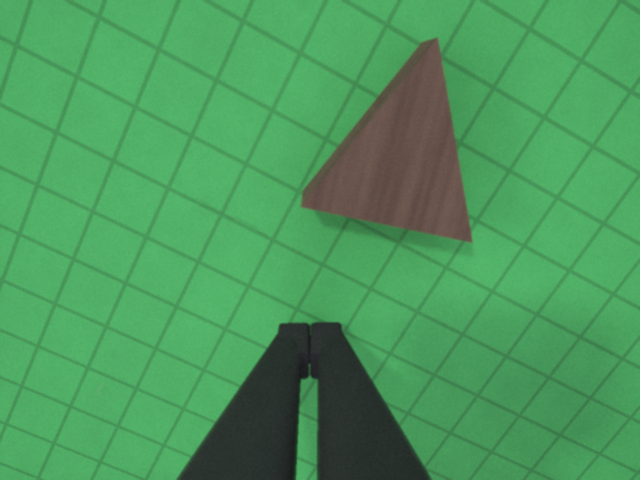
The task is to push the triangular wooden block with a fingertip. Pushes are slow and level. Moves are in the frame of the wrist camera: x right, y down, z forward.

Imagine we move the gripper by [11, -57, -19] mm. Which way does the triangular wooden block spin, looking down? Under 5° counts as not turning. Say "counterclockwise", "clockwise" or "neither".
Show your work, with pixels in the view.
The push goes from [310, 335] to [356, 116].
In the view, it goes mostly up.
The center of mass is at [397, 160].
The push's line passes left of the center of mass.
Pushing up, left of the center of mass, turns it clockwise.
Answer: clockwise
